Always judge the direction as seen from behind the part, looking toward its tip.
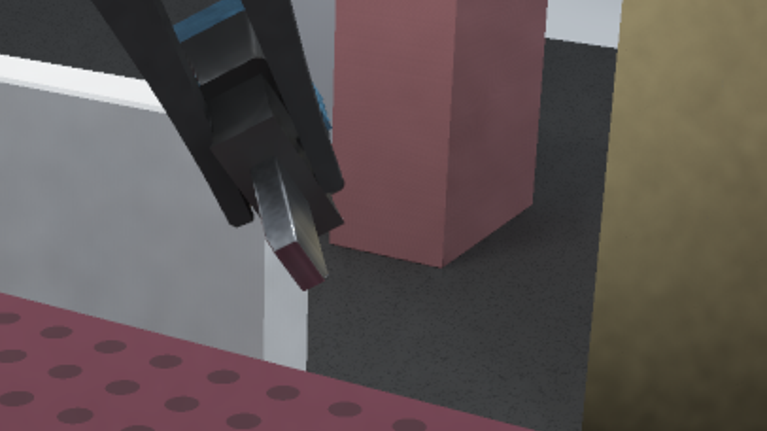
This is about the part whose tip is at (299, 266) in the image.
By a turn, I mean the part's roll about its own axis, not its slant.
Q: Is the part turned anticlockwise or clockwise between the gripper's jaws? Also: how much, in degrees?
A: 7° clockwise
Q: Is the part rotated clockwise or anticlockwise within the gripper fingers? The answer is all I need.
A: clockwise
